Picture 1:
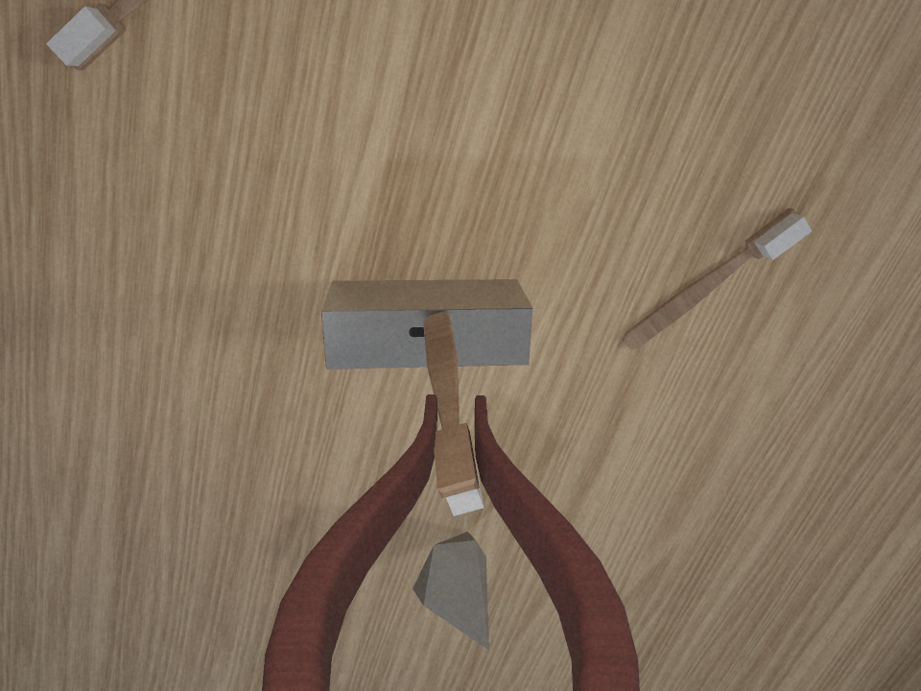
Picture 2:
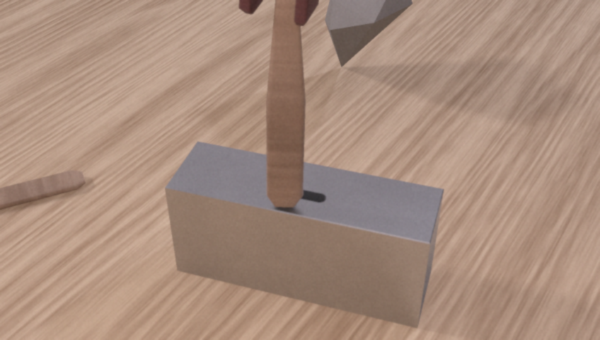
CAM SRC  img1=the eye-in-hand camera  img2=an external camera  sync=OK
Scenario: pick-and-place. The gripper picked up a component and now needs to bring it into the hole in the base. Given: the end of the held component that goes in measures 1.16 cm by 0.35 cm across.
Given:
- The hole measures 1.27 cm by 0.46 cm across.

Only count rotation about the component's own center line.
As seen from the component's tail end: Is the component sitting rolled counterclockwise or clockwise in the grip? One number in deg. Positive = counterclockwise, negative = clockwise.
+17
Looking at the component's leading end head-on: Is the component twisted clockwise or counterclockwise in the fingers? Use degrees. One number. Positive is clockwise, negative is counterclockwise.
+17
